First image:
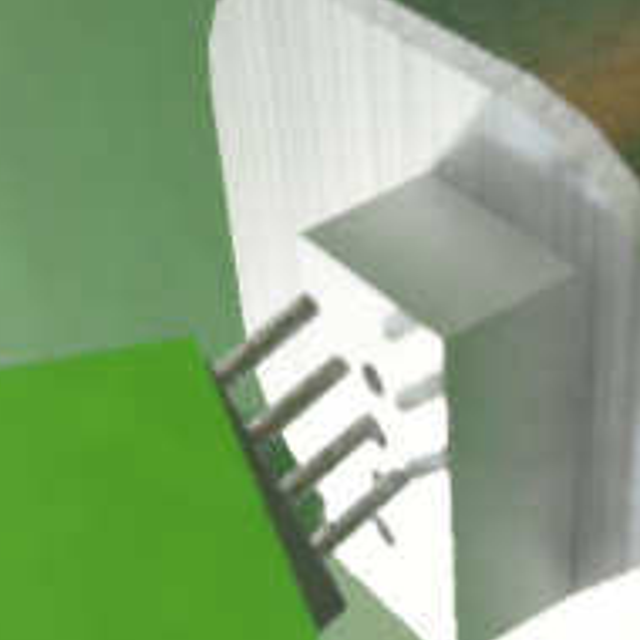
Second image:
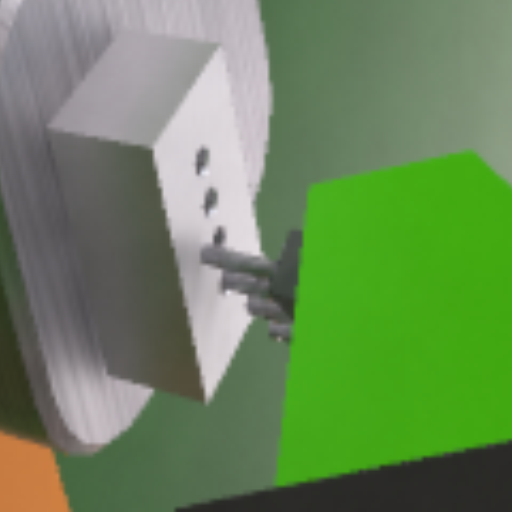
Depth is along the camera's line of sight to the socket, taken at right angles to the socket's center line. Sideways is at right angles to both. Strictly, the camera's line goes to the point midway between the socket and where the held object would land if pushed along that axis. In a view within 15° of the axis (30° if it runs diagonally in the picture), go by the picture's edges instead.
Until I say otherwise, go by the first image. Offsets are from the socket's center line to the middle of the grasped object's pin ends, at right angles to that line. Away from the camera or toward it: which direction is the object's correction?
Away from the camera.
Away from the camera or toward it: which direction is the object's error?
Toward the camera.
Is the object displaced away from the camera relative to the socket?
No
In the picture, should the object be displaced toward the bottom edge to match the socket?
Yes
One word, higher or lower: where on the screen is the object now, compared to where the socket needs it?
higher
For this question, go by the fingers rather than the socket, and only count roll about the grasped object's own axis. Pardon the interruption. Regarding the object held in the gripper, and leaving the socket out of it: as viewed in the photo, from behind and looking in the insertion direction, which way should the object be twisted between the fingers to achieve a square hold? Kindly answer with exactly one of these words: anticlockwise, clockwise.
clockwise
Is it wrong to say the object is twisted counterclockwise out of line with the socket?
No
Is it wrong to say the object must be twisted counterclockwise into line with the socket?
Yes
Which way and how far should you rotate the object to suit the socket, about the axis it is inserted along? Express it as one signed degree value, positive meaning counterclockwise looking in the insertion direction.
-22°
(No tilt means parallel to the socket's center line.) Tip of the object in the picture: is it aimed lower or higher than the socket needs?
higher
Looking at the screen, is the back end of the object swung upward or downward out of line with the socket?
downward
